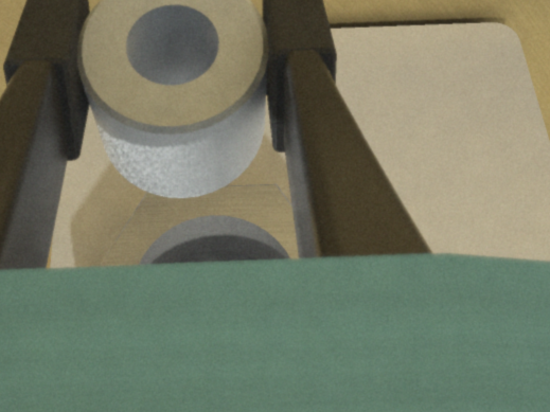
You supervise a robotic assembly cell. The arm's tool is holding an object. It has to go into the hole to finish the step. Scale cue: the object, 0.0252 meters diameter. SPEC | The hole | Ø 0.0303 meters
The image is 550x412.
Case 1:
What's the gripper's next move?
Tilt the object's back end 6 deg farther from the camera, pivoting on its leading end. Shift the object 2.8 mm right and 13.5 mm closer to the camera. Then slide it straight in.
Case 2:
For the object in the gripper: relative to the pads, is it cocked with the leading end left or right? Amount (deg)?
0 deg
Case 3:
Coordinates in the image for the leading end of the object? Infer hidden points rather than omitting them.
[182, 119]
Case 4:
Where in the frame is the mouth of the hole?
[215, 293]
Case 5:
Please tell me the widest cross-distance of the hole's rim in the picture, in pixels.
170
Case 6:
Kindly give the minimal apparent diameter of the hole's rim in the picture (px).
164
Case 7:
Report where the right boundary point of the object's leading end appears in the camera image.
[264, 111]
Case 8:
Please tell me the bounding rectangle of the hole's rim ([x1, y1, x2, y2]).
[131, 215, 300, 380]
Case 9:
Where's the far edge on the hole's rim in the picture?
[208, 215]
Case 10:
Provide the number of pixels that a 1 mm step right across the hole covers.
5.6
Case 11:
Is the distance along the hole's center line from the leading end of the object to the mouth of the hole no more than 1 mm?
No
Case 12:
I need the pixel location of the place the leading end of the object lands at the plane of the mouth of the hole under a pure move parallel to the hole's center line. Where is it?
[194, 225]
